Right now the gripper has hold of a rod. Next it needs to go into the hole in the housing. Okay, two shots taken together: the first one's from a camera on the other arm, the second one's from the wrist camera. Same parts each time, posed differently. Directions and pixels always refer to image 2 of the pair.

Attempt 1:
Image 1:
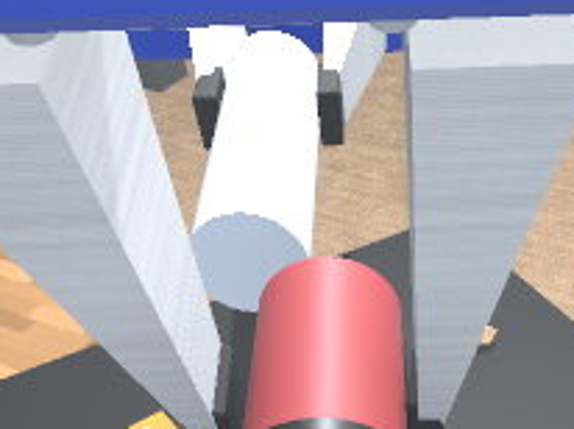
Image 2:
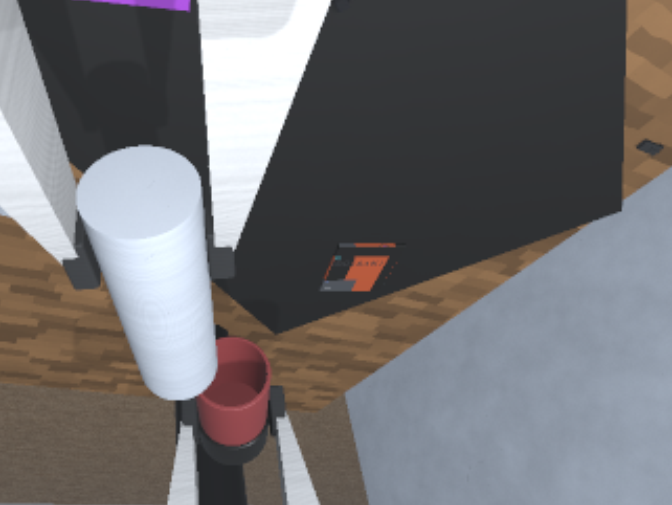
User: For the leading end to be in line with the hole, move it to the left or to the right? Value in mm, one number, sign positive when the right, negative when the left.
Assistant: +20

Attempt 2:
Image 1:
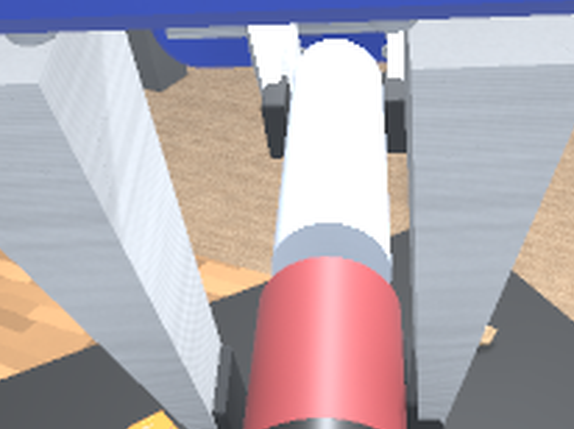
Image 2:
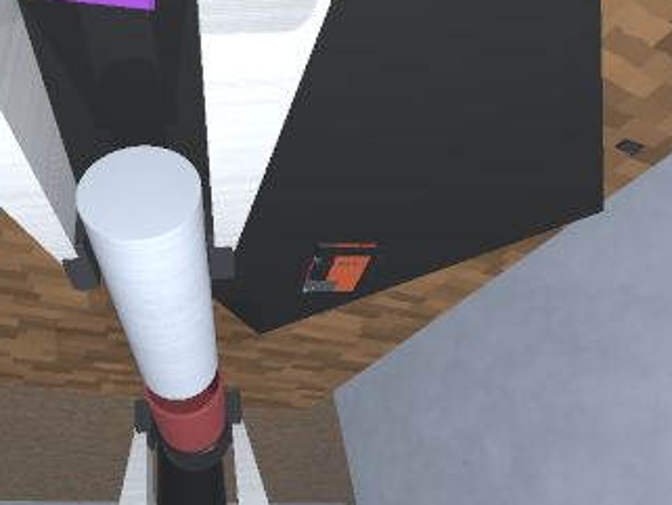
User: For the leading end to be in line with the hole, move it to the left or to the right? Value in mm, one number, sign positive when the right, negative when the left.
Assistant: 0

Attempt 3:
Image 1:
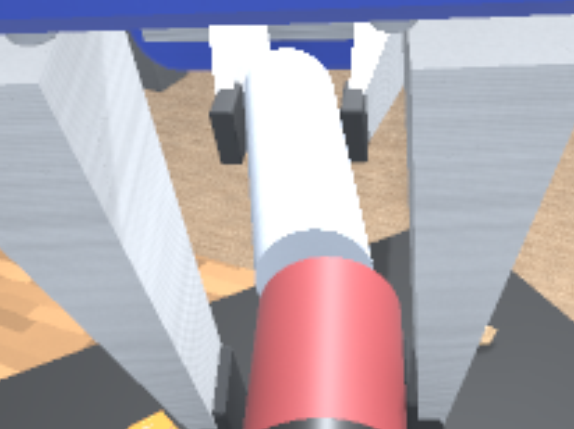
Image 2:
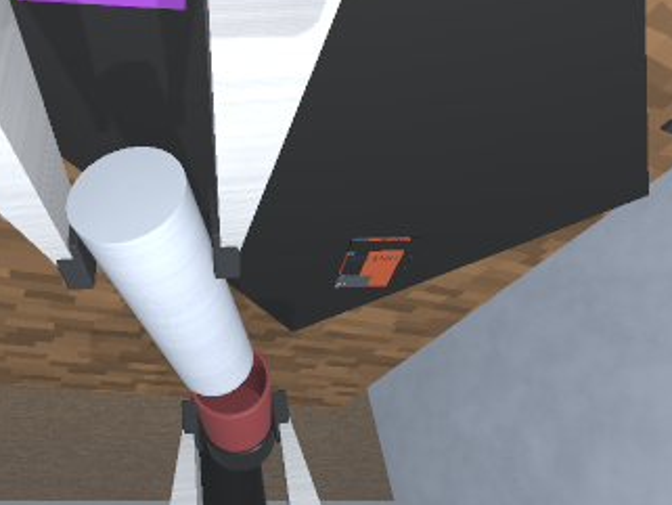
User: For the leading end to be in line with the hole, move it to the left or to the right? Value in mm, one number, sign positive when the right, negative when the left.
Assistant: +4

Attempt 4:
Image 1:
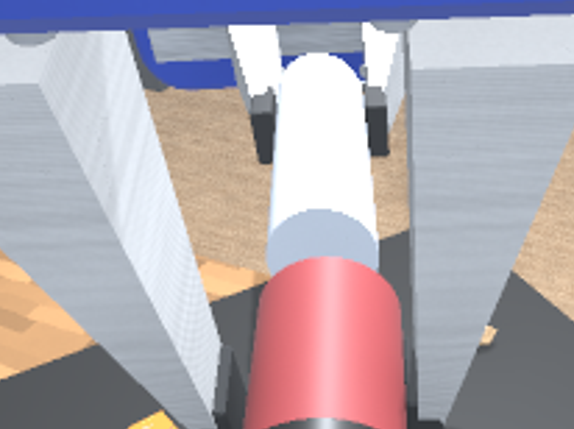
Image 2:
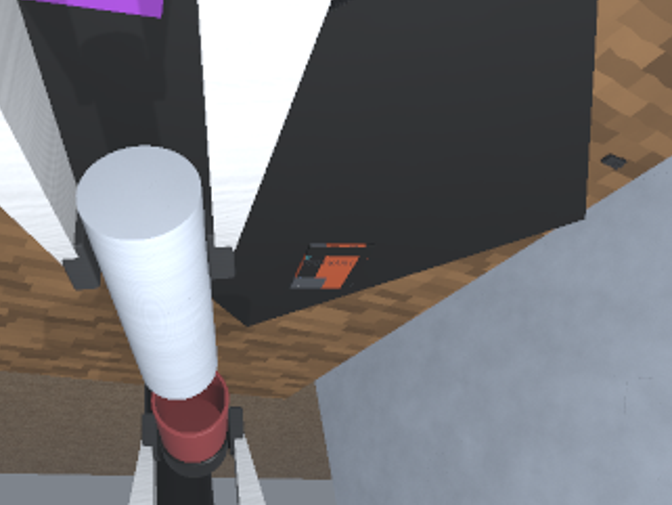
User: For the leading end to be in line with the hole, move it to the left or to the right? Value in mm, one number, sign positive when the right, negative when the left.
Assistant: +3
